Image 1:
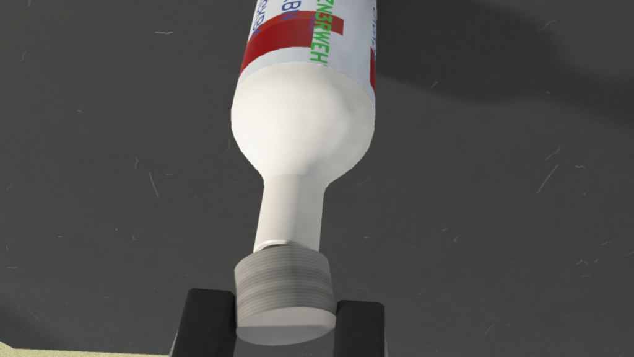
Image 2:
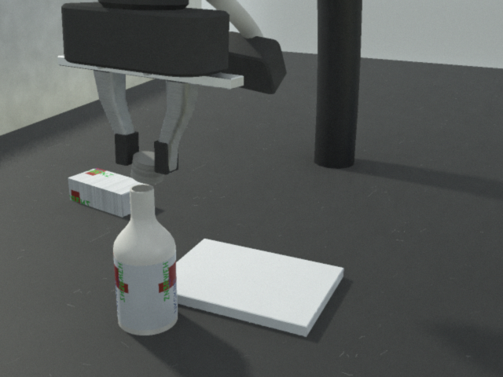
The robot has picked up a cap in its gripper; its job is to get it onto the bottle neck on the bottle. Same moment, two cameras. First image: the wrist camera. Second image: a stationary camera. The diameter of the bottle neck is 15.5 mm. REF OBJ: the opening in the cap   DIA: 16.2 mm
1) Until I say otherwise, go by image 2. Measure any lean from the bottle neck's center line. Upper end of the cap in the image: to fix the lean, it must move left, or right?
left
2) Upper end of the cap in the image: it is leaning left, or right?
right
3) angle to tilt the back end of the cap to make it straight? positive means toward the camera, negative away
-7°
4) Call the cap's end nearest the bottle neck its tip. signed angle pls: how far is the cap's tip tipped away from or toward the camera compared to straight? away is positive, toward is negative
+7°
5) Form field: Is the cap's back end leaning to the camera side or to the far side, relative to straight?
The back end leans 7° to the camera side.
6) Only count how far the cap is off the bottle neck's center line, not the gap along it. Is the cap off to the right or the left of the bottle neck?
It's off to the right.
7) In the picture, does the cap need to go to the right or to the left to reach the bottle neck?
It needs to go to the left.
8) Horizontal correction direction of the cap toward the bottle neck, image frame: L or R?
L
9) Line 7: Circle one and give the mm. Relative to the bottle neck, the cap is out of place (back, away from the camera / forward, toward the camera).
Back, away from the camera, 4.5 mm
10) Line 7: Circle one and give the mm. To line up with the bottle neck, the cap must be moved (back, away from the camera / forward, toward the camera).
Forward, toward the camera, 4.5 mm
